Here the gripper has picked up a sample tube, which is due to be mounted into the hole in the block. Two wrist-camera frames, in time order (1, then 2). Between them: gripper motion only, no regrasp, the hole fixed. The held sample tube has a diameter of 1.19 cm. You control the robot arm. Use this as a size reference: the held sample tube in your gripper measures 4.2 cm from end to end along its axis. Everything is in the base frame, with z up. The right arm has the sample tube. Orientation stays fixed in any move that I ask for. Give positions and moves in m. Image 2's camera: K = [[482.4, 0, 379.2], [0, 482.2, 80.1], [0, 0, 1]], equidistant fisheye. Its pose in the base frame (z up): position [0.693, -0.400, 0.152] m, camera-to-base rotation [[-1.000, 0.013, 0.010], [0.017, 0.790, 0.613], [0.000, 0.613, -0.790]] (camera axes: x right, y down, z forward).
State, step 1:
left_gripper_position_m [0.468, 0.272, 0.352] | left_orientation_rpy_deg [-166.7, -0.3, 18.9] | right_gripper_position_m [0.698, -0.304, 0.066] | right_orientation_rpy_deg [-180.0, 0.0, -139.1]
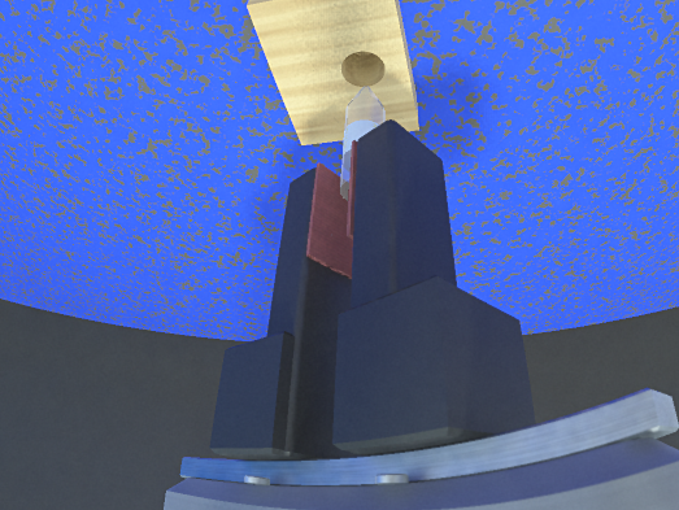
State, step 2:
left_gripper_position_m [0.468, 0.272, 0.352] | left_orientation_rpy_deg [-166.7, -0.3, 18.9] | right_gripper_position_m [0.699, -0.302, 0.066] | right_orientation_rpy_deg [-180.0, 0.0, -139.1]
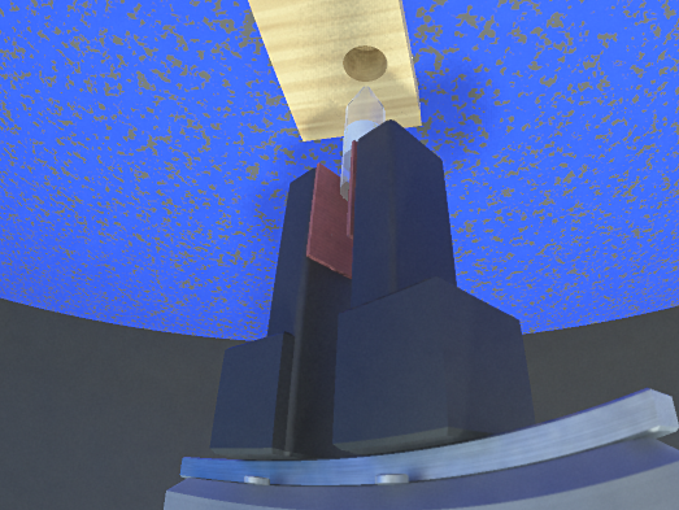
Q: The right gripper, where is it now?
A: [0.699, -0.302, 0.066]
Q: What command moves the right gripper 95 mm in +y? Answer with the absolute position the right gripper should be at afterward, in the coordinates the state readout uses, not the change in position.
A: [0.699, -0.207, 0.066]
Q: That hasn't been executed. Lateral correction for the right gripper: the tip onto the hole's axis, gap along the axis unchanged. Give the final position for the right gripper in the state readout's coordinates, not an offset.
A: [0.699, -0.306, 0.066]
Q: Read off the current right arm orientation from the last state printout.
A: [-180.0, 0.0, -139.1]
